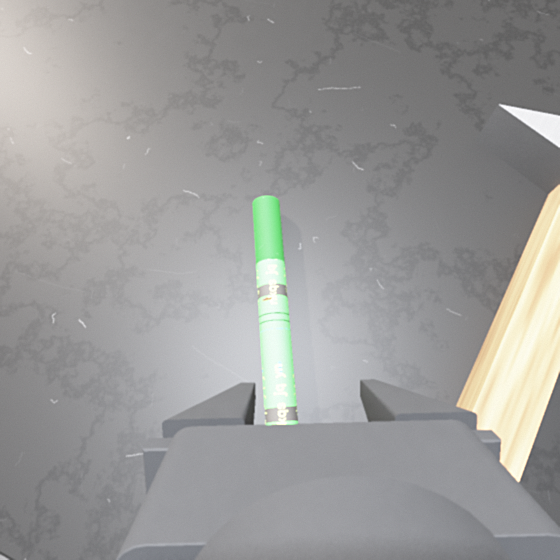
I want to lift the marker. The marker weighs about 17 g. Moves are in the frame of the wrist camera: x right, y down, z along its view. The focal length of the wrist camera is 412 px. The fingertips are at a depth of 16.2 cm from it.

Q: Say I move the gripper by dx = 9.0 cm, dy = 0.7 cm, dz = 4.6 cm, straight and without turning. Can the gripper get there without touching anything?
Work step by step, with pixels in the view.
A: Path of the gripper's tip: (307, 389) to (479, 378)
Height above the table: 5.6 cm to 1.0 cm
After 7.0 cm, a finger hits the hammer at (482, 385).
Answer: No

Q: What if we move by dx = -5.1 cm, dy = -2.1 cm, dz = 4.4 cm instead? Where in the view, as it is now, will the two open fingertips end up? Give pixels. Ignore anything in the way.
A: (157, 324) and (239, 322)

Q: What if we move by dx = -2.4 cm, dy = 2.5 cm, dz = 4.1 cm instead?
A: (211, 418) and (294, 416)
